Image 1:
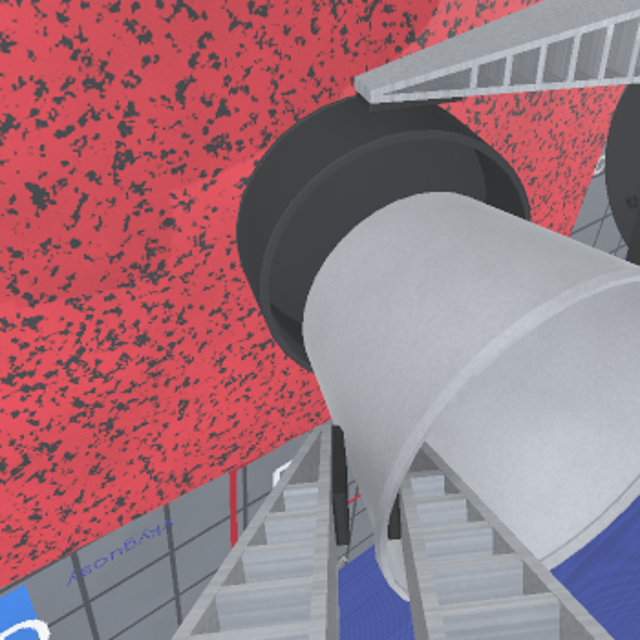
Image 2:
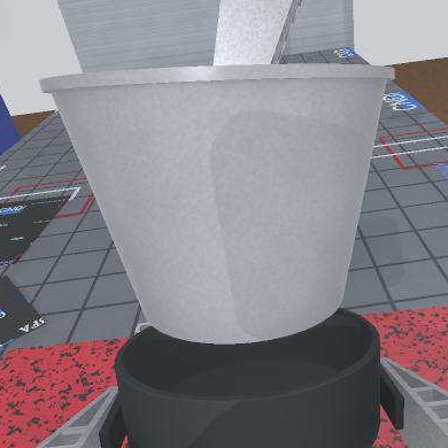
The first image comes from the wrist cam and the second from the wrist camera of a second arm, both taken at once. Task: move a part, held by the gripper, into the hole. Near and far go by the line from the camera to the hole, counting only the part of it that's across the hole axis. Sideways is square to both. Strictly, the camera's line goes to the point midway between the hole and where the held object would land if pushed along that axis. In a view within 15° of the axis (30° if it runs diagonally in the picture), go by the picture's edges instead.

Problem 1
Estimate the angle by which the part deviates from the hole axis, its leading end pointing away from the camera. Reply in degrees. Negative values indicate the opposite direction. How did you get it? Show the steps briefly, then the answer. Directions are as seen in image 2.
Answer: If it were straight, the part would be seen about 74° from end-on
It's seen about 67° from end-on
Its rear end leans 74 - 67 = 7° closer to the camera, so its leading end points farther from the camera
So: 7

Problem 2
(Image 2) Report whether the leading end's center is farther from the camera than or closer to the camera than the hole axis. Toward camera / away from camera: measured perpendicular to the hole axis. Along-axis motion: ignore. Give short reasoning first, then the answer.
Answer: Image 2: leading end at (245, 295), hole at (250, 337)
Image 1: leading end at (410, 299), hole at (405, 270)
Let g be the gap along the axis, d the offset away from image 2's camera, and s the offset to the right in image 2
s ≈ -0.3 mm
In image 2 it looks 11.3 mm out along the axis: 0.94 g + 0.35 d = 11.3
In image 1 it looks -2.9 mm across the axis (right is positive): -0.85 d + 0.53 s = -2.9
Solving: g = 10.8 mm, d = 3.2 mm
So: Farther
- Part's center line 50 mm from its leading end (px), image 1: (551, 443)
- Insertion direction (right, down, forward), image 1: [-0.40, -0.56, 0.72]
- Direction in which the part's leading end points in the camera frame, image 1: [-0.52, -0.53, 0.67]
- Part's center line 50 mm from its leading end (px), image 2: (226, 95)
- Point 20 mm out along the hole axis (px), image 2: (243, 265)
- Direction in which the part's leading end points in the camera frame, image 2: [0.04, 0.91, 0.40]
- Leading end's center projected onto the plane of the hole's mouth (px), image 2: (248, 333)
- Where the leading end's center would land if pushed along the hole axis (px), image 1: (392, 274)

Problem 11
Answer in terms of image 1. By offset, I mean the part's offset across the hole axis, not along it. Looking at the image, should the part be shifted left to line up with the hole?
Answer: No

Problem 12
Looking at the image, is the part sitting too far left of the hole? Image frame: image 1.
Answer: Yes
